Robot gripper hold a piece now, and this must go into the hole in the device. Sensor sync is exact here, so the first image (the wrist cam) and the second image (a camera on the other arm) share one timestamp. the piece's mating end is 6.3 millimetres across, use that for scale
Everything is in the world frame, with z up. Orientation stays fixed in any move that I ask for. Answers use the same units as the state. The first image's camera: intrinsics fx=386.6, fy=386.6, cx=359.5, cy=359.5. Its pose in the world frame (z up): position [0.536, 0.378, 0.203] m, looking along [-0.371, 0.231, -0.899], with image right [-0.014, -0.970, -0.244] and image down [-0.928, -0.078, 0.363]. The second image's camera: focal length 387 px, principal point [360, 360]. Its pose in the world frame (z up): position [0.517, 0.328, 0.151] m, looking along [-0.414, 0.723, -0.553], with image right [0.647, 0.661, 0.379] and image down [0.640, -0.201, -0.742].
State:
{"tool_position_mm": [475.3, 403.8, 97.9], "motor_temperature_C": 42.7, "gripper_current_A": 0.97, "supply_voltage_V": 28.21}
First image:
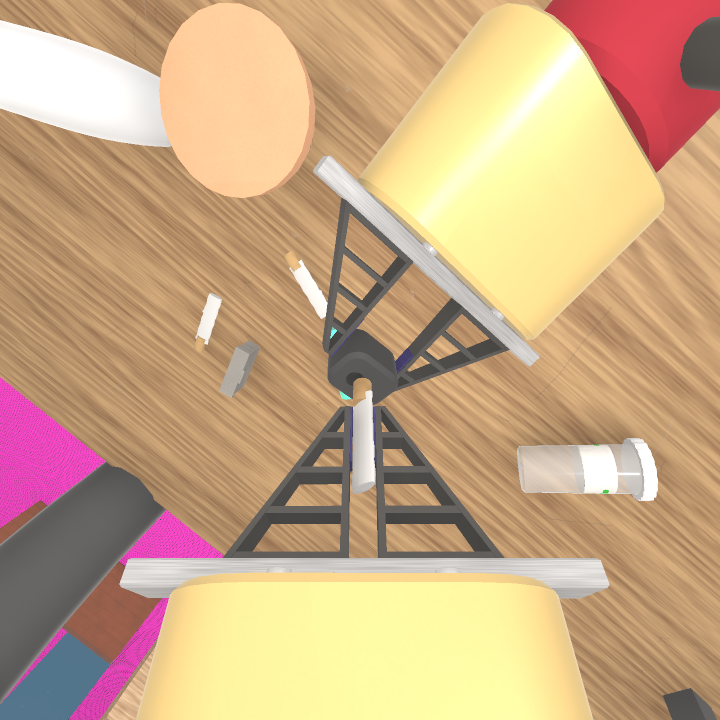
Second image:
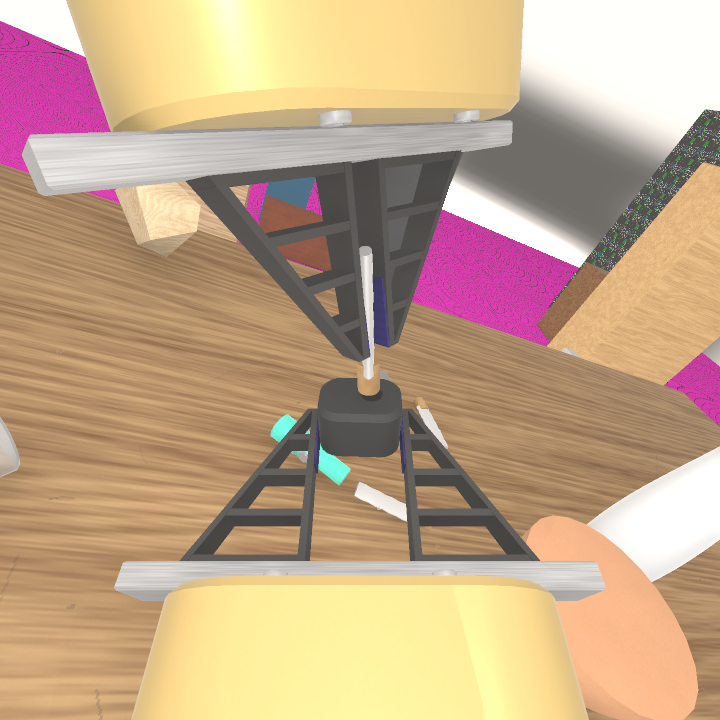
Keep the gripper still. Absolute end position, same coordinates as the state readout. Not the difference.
[475.3, 403.8, 97.9]

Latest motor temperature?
42.7 C

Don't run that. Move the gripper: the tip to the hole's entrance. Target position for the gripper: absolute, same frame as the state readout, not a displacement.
[475.1, 407.3, 94.6]
